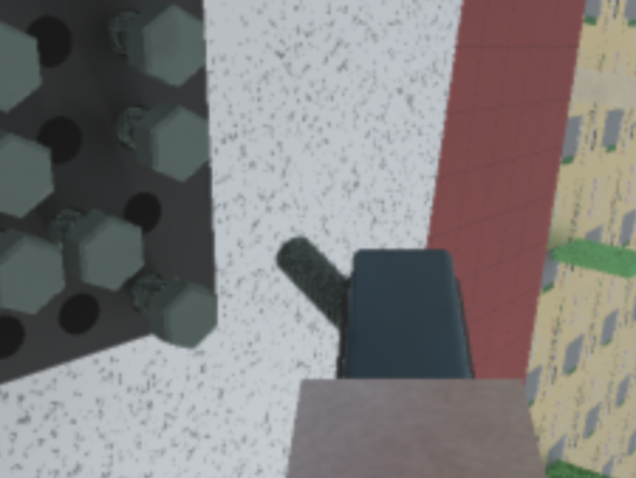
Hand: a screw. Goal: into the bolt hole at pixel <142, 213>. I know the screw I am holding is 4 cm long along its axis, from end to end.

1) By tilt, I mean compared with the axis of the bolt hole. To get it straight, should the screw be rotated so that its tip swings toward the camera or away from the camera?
Away from the camera
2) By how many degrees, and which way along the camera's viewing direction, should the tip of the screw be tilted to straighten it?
6° away from the camera
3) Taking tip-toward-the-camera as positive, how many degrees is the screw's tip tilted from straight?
6 degrees
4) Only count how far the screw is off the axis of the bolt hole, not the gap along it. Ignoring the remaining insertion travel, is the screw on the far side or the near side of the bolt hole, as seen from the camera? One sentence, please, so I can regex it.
It is on the far side.
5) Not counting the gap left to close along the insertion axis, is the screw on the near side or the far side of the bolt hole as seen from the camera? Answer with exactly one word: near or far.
far
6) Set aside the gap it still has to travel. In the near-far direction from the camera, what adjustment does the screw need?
Move it nearer the camera.
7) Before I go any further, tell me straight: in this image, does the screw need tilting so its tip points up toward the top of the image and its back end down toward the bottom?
No
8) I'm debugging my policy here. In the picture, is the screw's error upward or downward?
Upward
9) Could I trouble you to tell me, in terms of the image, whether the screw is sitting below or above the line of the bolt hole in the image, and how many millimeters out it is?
Above, 5.6 mm
